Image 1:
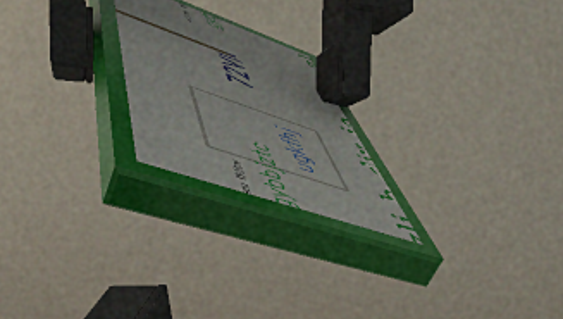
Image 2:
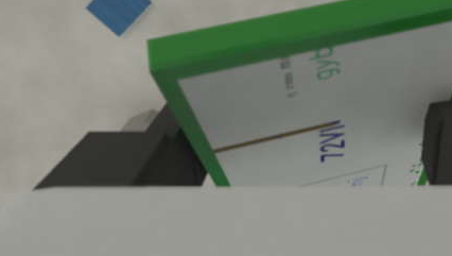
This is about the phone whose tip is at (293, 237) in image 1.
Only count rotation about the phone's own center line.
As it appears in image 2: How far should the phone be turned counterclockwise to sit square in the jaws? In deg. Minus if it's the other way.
-15
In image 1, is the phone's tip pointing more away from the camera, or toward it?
toward
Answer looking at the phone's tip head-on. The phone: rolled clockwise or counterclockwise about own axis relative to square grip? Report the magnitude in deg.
15° clockwise
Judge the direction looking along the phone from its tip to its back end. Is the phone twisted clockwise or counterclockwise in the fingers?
clockwise
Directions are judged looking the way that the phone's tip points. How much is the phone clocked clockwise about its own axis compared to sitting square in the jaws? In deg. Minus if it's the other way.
-15
